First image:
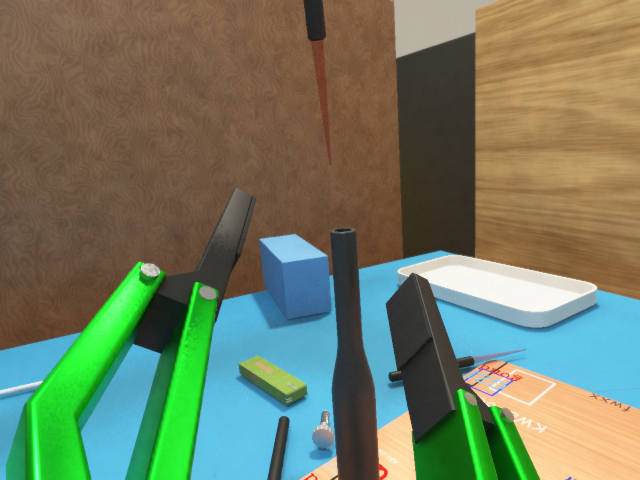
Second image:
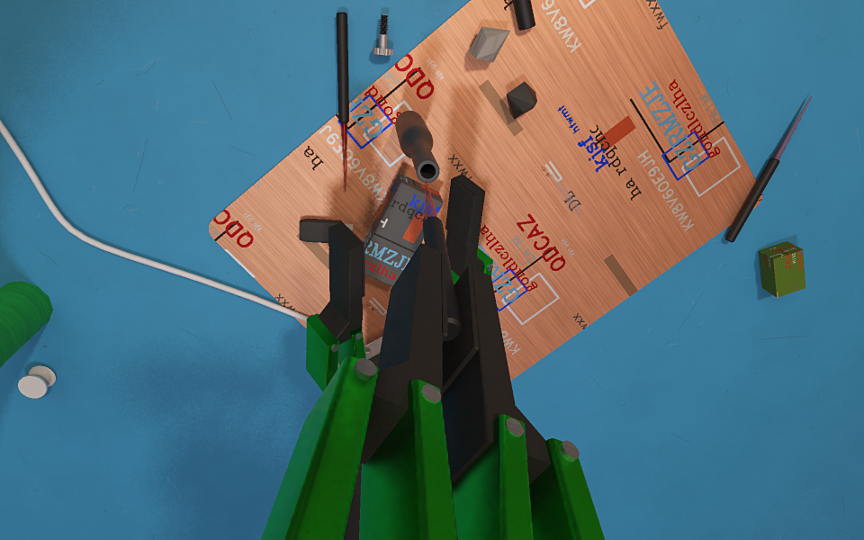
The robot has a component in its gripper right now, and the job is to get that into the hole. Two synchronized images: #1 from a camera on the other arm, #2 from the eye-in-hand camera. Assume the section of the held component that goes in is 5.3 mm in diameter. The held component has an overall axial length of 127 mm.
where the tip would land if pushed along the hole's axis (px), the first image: [334, 229]
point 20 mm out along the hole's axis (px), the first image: [340, 186]
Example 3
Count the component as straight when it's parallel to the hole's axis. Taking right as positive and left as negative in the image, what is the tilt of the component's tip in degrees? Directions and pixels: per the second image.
2°
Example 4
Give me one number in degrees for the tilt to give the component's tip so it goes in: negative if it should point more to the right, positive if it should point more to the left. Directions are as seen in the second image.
+2°
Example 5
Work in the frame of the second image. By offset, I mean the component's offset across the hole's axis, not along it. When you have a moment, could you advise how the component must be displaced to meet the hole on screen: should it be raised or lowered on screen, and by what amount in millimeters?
Lowered, 2.4 mm
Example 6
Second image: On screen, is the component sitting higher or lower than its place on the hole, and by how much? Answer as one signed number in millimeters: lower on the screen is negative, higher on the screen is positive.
+2.4 mm
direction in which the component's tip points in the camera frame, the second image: [-0.06, -0.45, 0.89]
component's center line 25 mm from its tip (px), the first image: [324, 107]
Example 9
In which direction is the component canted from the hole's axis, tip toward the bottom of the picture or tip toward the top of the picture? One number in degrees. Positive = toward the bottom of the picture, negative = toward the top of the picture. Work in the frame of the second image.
-5
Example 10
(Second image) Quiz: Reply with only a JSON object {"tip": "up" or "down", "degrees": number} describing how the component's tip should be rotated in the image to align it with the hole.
{"tip": "down", "degrees": 5}
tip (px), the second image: [426, 181]
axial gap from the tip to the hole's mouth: 29.9 mm
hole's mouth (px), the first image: [343, 230]
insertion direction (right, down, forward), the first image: [0.07, 0.97, 0.21]
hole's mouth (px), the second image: [428, 171]
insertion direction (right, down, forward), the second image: [-0.10, -0.38, 0.92]
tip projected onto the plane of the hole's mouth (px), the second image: [420, 166]
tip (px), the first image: [330, 164]
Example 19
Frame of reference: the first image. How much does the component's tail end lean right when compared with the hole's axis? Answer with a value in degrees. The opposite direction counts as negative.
-2
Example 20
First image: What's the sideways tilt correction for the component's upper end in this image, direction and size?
Right, 2°
